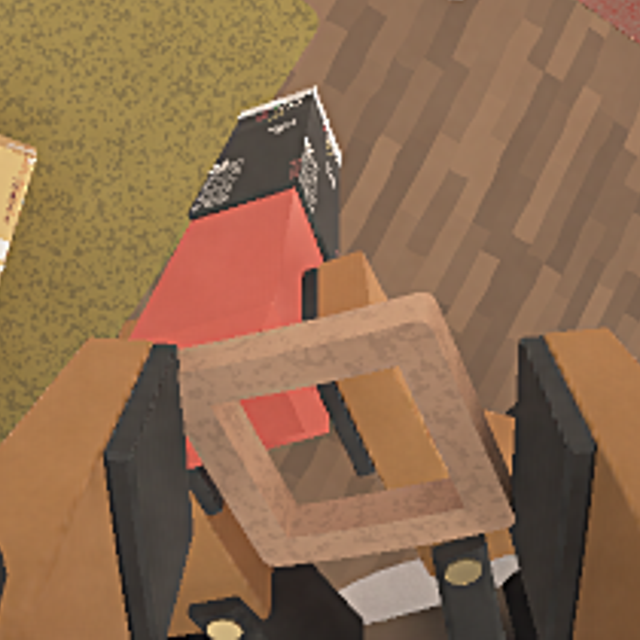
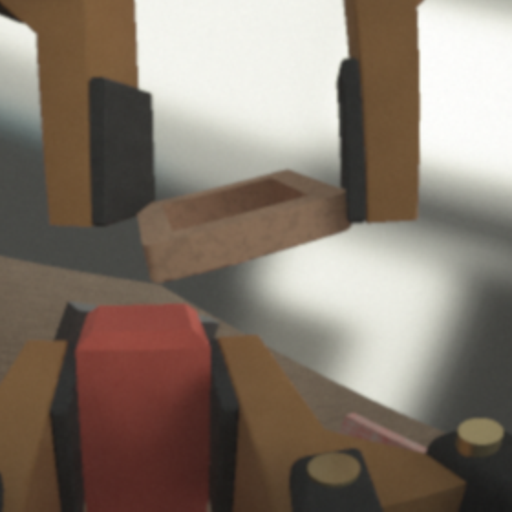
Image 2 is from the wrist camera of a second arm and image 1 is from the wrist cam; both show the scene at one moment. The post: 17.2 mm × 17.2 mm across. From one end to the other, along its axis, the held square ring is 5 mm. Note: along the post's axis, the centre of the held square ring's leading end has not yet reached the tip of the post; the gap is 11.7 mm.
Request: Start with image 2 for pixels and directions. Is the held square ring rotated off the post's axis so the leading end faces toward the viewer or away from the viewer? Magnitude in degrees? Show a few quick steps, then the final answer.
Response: If it were straight, the held square ring would be seen about 81° from end-on
It's seen about 74° from end-on
Its tail end leans 81 - 74 = 7° toward the viewer, so its leading end points away from the viewer
Answer: 7° away
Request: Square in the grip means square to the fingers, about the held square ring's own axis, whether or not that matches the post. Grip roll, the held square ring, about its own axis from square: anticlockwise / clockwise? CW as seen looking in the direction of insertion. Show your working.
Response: Across its leading end, its midline runs from [146, 256] to [319, 210]
Square in the fingers, that would run from [150, 246] to [325, 218]
So it's rolled about 21° anticlockwise
Answer: Anticlockwise
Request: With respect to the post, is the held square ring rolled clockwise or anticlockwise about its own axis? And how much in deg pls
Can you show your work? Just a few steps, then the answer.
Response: Across its leading end, its midline runs from [146, 256] to [319, 210]
Matched to the post, that would run from [146, 255] to [320, 211]
So it's rolled about 1° anticlockwise
Answer: 1° anticlockwise
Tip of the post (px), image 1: [225, 399]
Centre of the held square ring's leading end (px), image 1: [347, 427]
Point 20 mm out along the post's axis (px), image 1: [199, 503]
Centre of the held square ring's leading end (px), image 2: [235, 234]
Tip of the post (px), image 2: [142, 316]
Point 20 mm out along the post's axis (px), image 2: [138, 179]
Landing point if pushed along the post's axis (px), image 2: [236, 314]
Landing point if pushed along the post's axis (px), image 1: [346, 372]
